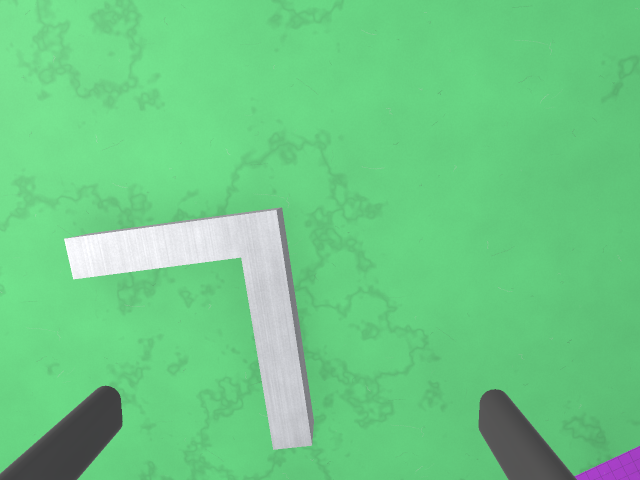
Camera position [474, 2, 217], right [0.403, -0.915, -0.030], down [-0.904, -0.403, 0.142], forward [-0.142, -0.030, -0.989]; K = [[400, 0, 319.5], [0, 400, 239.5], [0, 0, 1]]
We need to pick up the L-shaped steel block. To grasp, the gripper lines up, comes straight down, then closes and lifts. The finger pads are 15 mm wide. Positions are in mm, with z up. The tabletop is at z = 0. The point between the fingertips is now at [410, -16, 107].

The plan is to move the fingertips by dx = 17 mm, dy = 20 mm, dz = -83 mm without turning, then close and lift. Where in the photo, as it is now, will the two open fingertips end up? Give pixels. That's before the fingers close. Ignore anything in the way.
[183, 268] and [394, 268]

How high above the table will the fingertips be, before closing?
24 mm

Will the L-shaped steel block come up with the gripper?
No

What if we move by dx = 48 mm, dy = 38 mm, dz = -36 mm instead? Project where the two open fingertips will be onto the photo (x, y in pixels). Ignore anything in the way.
[123, 203] and [406, 201]
